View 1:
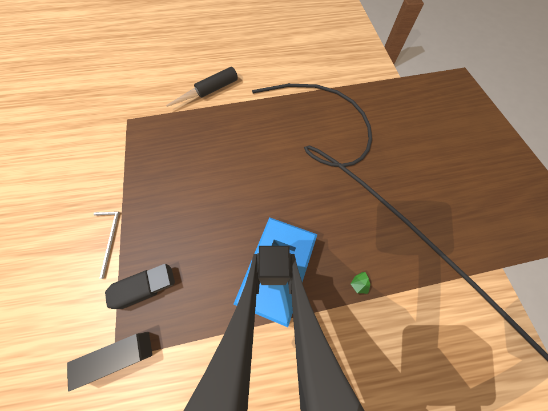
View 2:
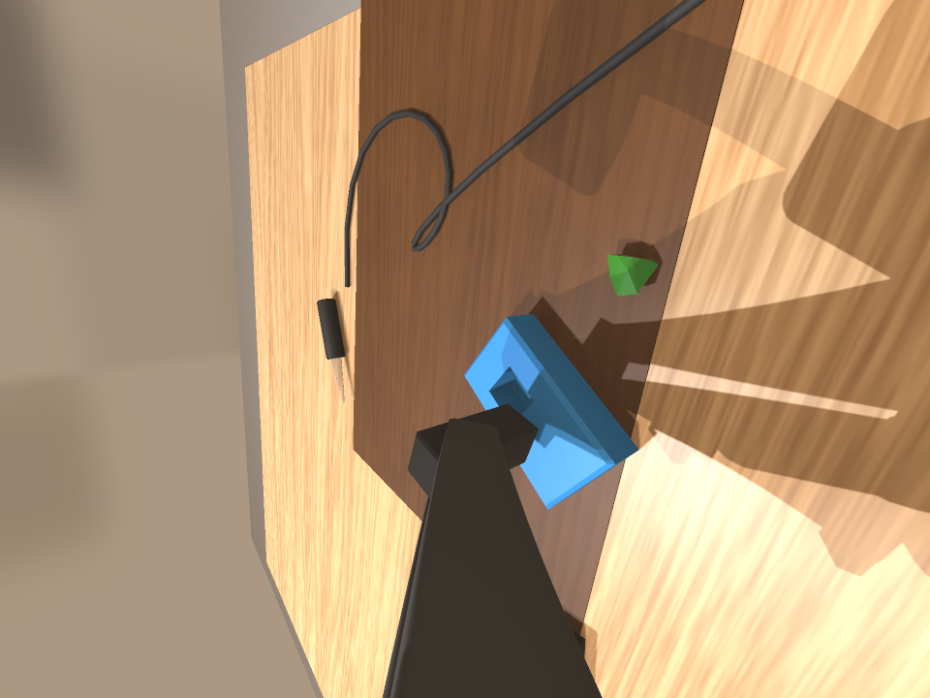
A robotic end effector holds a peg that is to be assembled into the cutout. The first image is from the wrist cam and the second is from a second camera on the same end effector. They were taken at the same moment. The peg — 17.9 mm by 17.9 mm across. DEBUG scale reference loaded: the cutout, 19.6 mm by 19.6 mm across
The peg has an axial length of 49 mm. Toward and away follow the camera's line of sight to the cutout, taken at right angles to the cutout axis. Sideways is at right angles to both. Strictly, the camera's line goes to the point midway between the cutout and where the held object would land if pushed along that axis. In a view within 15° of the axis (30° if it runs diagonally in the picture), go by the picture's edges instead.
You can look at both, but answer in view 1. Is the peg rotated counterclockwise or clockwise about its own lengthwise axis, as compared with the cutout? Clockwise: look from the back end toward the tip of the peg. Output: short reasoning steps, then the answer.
Across its tip, its midline runs from [262, 272] to [284, 272]
Matched to the cutout, that would run from [263, 268] to [283, 276]
So it's rolled about 21° counterclockwise
=> counterclockwise

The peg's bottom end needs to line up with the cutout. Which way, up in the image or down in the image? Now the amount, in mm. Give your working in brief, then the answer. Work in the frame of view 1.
Tip at [273, 272], cutout at [280, 254]
Gap along the axis ≈ 8.5 mm
Pushed straight in, it lands at [273, 274]
Its miss has a component of 20.0 px down in the image
Scale that way ≈ 1.27 px/mm
Offset = 20.0 / 1.27 = 15.7 mm
=> 15.7 mm up

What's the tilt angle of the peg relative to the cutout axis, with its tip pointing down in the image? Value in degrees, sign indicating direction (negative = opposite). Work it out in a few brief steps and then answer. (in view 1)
Tip at [273, 272]
30 mm back along its center line: [273, 266]
If it were straight, that would be at [273, 266]
The difference has a component of 0.2 px down in the image
At about 1.6 px/mm, that's 0.2 / 1.6 = 0.1 mm
Its back end leans asin(0.1 / 30) = 0° that way
=> 0
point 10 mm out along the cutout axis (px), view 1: [281, 251]
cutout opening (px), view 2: [510, 395]
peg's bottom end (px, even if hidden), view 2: [518, 432]
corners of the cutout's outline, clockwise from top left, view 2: [509, 366], [534, 401], [510, 424], [488, 390]
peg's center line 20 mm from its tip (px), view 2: [484, 445]
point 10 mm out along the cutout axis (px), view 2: [494, 400]
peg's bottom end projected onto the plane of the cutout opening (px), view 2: [530, 427]
